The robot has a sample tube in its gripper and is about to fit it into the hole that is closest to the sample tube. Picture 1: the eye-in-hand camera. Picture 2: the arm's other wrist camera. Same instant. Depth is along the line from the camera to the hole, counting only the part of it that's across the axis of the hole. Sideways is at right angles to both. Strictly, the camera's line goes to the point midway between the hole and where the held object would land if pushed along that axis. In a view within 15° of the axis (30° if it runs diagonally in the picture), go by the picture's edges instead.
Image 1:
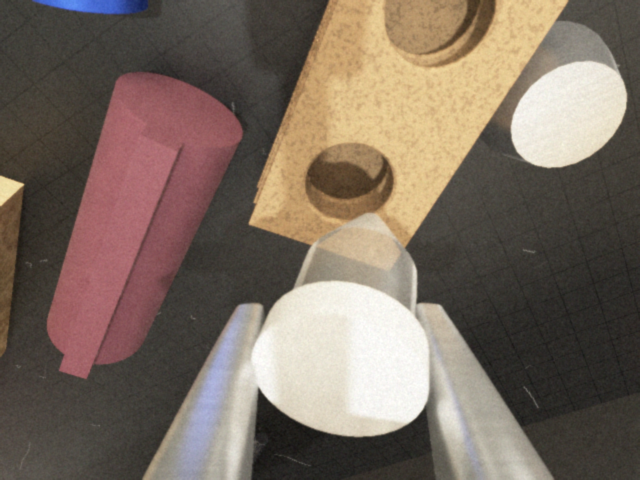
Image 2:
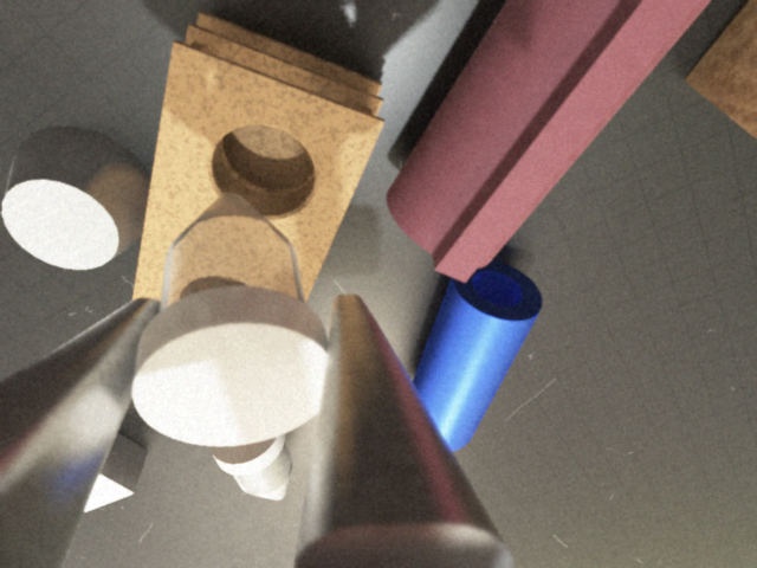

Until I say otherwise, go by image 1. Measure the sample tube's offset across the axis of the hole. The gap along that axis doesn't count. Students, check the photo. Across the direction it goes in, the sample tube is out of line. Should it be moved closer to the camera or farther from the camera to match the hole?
Closer
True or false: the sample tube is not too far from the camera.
False
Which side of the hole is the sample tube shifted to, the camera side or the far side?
The far side, 3.0 mm.
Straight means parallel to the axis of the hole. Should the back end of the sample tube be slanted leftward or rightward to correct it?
It should be slanted rightward.
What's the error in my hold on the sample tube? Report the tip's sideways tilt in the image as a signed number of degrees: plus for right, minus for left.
11°
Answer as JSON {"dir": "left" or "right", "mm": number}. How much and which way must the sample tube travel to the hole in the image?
{"dir": "left", "mm": 4.8}
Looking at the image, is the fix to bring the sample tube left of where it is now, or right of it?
The fix is to bring it left.
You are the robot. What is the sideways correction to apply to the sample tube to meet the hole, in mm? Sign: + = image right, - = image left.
-4.8 mm
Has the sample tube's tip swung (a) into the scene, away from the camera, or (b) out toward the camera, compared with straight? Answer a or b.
a
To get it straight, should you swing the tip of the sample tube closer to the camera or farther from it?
closer
